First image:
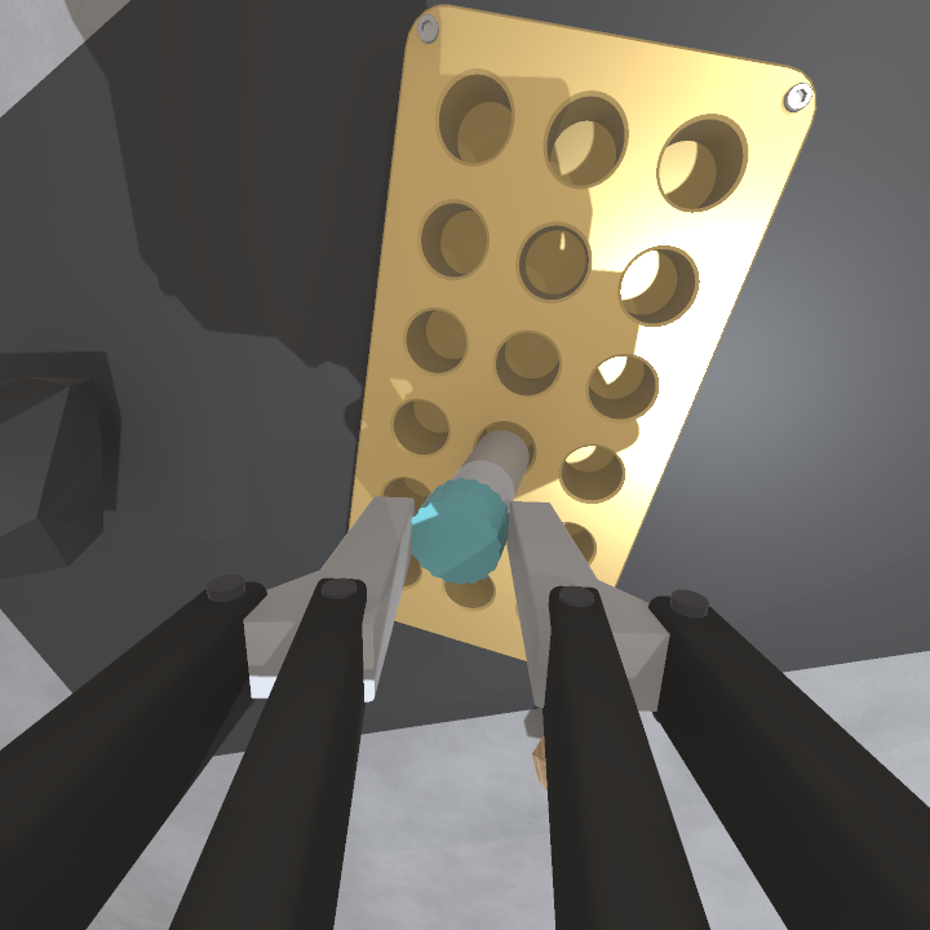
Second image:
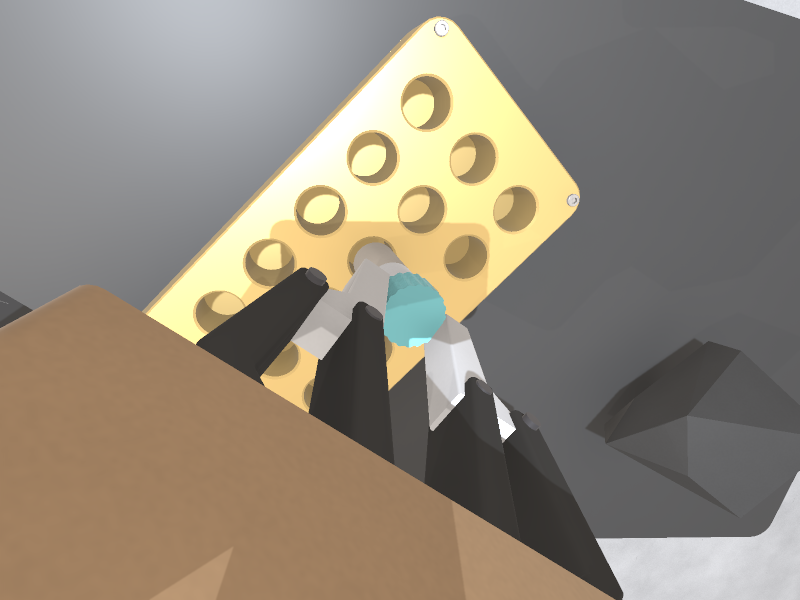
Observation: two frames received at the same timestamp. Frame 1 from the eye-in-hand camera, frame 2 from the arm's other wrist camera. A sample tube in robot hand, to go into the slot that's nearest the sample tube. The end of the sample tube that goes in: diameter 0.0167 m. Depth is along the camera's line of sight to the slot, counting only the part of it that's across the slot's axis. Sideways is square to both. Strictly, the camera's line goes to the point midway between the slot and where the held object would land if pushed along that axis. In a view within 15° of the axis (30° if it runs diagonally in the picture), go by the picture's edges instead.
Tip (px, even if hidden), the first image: (503, 454)
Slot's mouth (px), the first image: (504, 451)
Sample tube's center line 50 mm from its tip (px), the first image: (457, 536)
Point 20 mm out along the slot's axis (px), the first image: (495, 477)
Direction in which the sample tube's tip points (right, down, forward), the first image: [0.27, -0.38, 0.89]
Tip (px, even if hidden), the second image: (373, 262)
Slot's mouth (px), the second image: (372, 261)
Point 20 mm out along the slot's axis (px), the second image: (381, 275)
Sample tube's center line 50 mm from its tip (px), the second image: (410, 312)
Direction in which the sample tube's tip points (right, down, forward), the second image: [-0.27, -0.38, 0.89]
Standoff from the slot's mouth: 1.8 mm
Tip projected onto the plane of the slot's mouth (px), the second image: (373, 260)
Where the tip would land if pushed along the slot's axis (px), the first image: (503, 452)
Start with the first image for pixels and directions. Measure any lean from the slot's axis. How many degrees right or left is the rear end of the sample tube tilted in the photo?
4° left.
